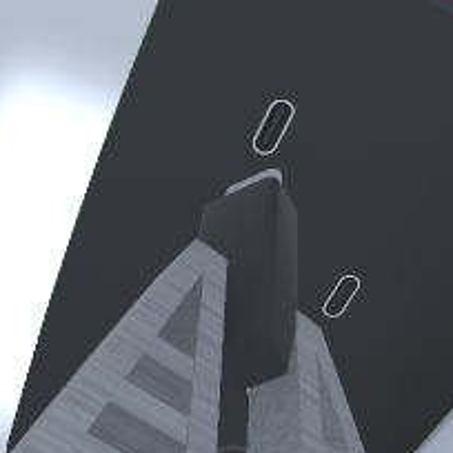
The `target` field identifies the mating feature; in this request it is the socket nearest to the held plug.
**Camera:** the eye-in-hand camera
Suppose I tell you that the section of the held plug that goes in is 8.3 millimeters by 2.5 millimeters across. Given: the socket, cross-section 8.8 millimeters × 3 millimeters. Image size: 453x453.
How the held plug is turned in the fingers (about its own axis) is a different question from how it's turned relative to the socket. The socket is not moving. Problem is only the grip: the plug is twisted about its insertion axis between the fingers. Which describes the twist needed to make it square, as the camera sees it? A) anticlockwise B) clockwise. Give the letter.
A
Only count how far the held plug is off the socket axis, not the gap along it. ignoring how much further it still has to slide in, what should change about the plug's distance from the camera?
make it closer
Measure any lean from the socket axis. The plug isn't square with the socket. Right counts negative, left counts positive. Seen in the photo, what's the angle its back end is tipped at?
2°
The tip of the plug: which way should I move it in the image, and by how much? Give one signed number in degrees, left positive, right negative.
2°
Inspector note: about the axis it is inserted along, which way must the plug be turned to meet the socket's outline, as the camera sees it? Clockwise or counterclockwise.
counterclockwise
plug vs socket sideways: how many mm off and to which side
2.7 mm, left
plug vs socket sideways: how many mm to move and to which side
2.7 mm, right
